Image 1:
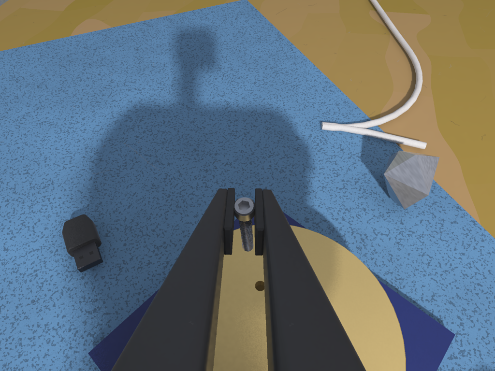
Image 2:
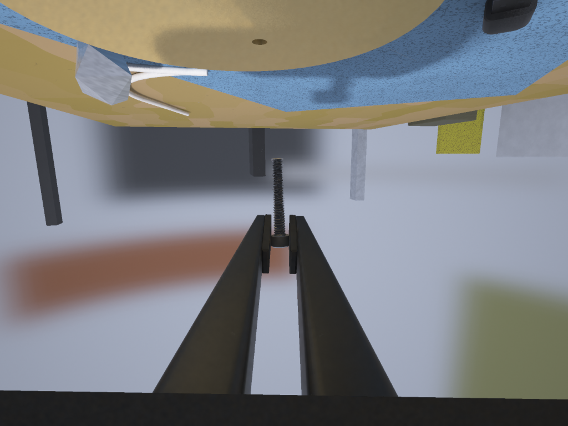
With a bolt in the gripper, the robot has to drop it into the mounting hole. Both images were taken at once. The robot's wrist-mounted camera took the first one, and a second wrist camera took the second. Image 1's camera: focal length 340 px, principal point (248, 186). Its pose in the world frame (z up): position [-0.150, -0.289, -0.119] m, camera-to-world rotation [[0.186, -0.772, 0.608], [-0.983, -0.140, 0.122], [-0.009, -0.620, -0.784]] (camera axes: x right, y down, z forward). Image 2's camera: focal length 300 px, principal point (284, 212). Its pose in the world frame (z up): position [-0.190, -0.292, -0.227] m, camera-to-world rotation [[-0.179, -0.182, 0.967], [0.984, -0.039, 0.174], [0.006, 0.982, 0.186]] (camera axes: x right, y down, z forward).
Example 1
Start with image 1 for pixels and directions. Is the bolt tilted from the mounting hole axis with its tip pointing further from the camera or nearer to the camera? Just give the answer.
Further
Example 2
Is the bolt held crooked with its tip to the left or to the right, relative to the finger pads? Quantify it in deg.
3° right
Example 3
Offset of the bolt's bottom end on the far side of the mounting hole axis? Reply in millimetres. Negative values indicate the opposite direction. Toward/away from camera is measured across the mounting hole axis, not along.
0
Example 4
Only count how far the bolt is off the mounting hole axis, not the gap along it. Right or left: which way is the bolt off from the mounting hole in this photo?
It's off to the left.
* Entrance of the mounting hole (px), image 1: (260, 285)
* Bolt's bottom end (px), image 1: (247, 246)
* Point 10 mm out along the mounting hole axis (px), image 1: (260, 276)
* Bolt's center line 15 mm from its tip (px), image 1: (246, 227)
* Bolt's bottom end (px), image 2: (277, 158)
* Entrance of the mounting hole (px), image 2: (259, 42)
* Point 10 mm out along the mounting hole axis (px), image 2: (260, 77)
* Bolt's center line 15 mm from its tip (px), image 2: (278, 204)
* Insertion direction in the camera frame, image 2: [-0.01, -0.98, -0.19]
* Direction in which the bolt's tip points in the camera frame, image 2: [-0.03, -0.99, -0.10]
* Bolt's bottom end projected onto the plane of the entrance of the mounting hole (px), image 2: (276, 42)
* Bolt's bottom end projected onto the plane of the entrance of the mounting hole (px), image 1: (248, 284)
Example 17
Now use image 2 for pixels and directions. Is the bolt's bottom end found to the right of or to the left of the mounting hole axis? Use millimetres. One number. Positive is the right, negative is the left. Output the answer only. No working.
+5
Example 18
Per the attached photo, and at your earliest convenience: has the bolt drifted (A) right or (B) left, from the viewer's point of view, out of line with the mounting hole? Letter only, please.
A
